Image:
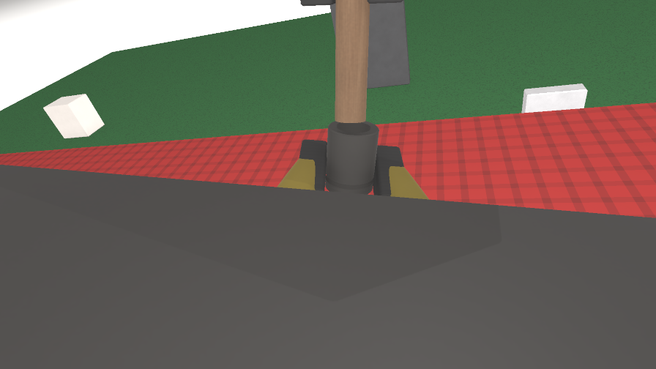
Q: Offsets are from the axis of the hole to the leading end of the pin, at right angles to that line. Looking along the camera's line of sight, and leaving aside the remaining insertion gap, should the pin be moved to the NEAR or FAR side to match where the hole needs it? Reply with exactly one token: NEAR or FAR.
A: FAR
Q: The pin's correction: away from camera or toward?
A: Away from the camera.
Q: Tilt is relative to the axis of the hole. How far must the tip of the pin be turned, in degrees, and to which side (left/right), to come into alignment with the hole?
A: 3 degrees, left
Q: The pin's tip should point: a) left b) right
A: a
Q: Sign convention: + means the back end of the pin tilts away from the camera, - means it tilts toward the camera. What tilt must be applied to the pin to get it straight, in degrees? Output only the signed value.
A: -8
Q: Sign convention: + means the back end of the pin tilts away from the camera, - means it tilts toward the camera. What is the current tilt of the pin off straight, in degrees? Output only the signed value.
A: +8
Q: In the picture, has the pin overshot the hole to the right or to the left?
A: It has overshot to the left.
